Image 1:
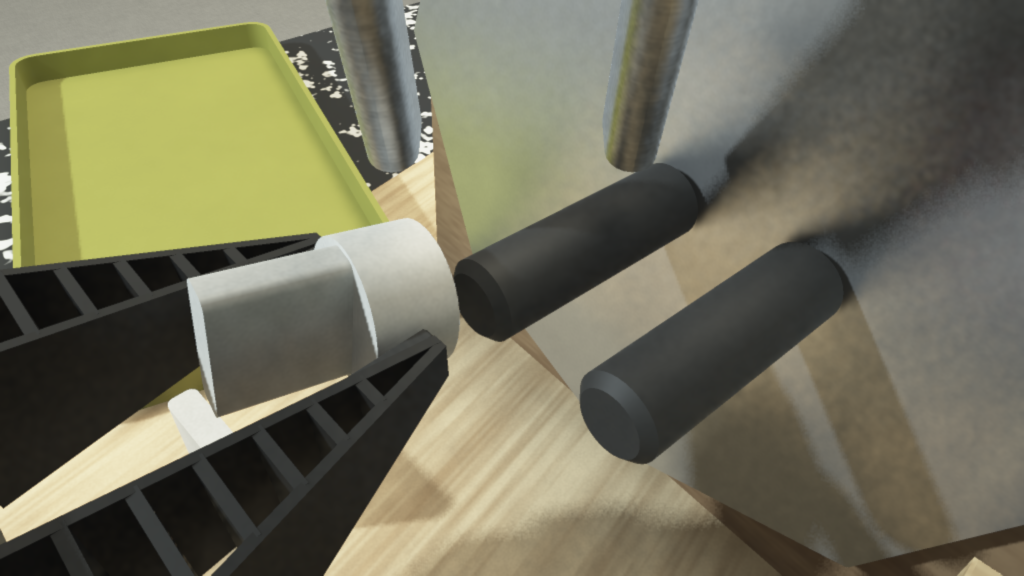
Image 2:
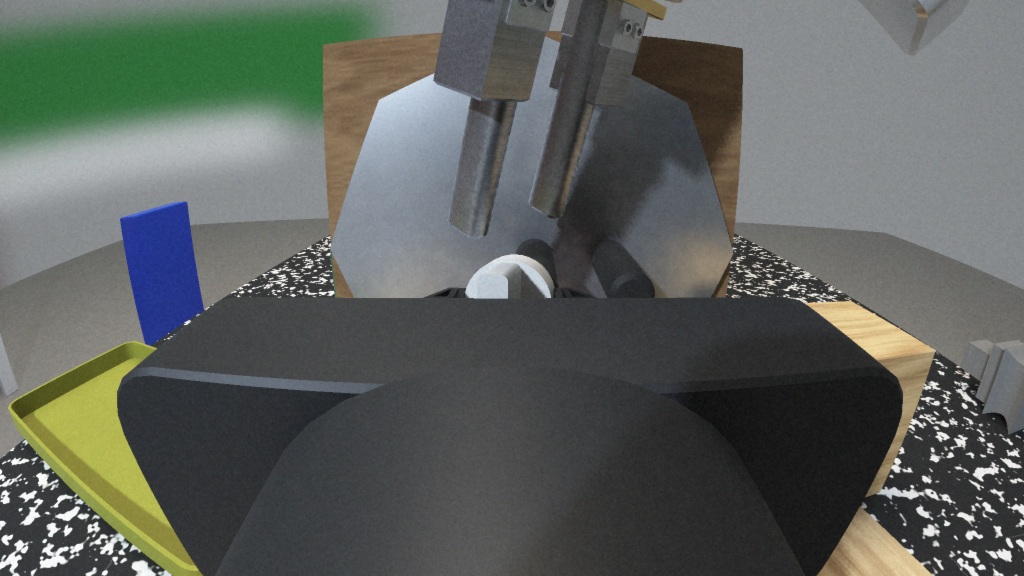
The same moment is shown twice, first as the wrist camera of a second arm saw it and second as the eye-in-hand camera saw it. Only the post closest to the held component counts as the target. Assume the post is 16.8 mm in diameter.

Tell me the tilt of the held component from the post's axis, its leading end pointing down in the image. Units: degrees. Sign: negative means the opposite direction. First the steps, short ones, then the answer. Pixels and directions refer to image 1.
Leading end at (422, 290)
30 mm back along its center line: (255, 337)
If it were straight, that would be at (267, 369)
The difference has a component of 34.3 px up in the image
At about 6.32 px/mm, that's 34.3 / 6.32 = 5.4 mm
Its tail end leans asin(5.4 / 30) = 10° that way, so its leading end points down in the image
Final answer: 10

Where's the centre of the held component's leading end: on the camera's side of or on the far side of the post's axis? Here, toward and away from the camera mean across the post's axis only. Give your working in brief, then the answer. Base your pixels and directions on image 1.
Image 1: leading end at (422, 290), post at (473, 305)
Image 2: leading end at (515, 294), post at (535, 295)
Let g be the gap along the axis, d the offset away from image 1's camera, and s the offset downward in image 1
s ≈ -6.8 mm
In image 1 it looks 6.7 mm out along the axis: 0.89 g + 0.45 d + 0.01 s = 6.7
In image 2 it looks -6.6 mm across the axis (right is positive): -0.68 d + 0.73 s = -6.6
Solving: g = 6.4 mm, d = 2.4 mm
Final answer: far side
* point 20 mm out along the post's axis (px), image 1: (379, 357)
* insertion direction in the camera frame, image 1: [0.76, -0.42, 0.50]
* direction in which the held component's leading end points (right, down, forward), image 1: [0.82, -0.25, 0.52]
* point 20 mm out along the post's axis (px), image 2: (535, 317)
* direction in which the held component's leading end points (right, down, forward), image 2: [0.16, -0.17, 0.97]
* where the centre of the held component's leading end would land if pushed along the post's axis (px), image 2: (515, 288)
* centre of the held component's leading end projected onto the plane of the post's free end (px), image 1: (450, 275)
